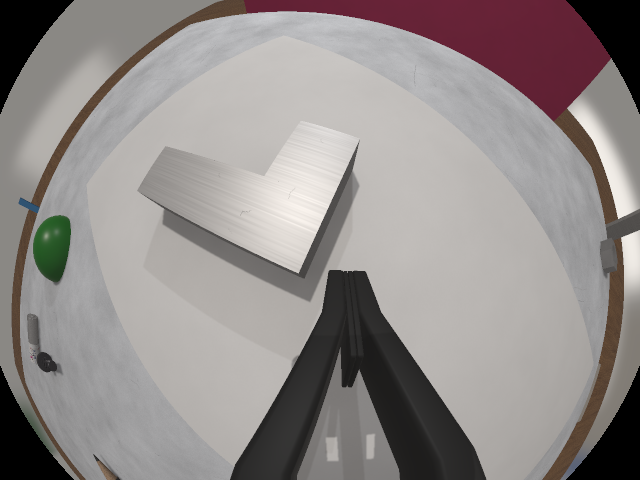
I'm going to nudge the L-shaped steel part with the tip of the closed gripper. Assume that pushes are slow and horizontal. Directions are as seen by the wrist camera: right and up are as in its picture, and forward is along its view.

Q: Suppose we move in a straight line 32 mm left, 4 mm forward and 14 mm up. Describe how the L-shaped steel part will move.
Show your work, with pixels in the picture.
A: The push goes from [345, 290] to [268, 256].
In the picture, it goes mostly left.
The center of mass is at [245, 195]. Projected to the push's height, it's at [247, 199].
The push's line passes below the center of mass.
Pushing left, below the center of mass, turns it clockwise.
Answer: It slides, and turns clockwise by about 15° (seen from above).
